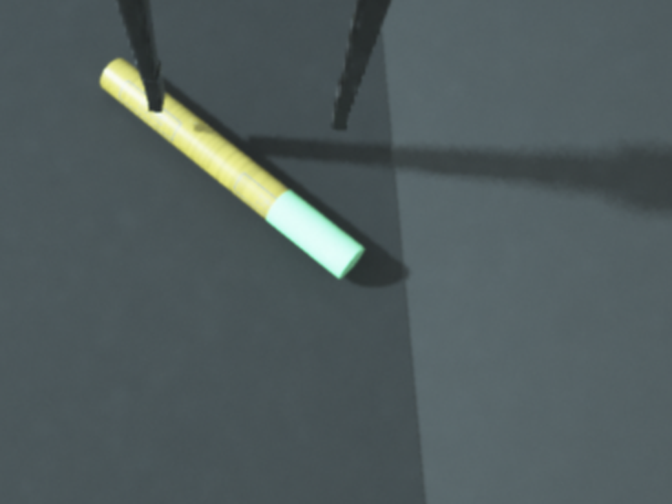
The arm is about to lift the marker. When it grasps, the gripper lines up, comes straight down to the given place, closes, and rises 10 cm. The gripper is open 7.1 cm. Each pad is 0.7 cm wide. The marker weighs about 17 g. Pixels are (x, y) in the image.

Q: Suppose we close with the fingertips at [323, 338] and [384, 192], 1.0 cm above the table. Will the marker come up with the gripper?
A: No
